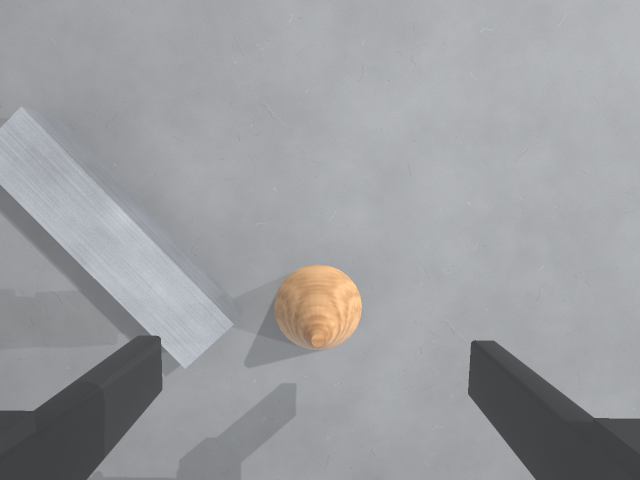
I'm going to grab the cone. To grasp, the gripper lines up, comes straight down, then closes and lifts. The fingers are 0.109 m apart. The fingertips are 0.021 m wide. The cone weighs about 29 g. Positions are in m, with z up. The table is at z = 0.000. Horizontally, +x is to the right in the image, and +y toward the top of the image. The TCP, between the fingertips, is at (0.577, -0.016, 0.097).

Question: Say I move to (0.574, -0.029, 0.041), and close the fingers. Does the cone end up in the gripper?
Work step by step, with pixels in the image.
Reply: Open fingertips: (205, 339) and (415, 342)
Their height above the table: 0.041 m
Way in: clear.
The fingers overlap it by 0.012 m from their tips.
Width at the pads: 0.017 m
Once gripped, the pads press on it about 25° from head-on.
Weight: about 29 g
Center of mass: (317, 315), 0.001 m horizontally from the middle of where it's gripped
The pads can hold that.
Answer: Yes

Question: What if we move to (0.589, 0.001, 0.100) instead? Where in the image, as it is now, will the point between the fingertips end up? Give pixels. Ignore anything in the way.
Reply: (348, 321)

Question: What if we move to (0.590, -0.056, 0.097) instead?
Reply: (350, 470)

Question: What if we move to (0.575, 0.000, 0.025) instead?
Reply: (312, 279)

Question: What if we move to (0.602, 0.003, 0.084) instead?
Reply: (379, 302)

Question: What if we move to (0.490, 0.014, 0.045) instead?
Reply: (140, 259)

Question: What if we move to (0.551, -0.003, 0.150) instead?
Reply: (183, 428)

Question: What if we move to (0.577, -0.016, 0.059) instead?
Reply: (316, 328)

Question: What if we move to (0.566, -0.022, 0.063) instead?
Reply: (291, 343)
